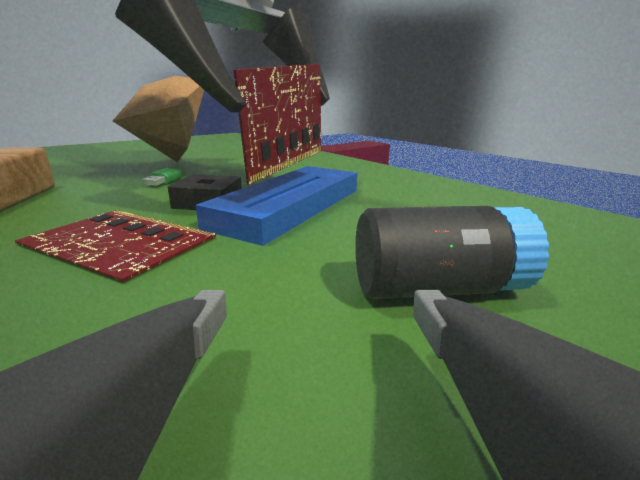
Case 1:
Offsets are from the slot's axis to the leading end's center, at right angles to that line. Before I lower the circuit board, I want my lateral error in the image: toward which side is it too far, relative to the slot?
The right.

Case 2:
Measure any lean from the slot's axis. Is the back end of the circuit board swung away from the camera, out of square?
No

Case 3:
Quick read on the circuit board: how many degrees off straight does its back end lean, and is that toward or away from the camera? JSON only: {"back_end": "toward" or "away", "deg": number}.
{"back_end": "toward", "deg": 4}

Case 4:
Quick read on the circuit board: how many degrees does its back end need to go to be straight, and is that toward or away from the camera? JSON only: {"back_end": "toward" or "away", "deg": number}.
{"back_end": "away", "deg": 4}

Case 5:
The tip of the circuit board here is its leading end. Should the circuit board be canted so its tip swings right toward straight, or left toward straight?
Left

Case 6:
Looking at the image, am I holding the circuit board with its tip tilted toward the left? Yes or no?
No

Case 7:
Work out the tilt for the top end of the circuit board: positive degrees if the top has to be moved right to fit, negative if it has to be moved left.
+2°
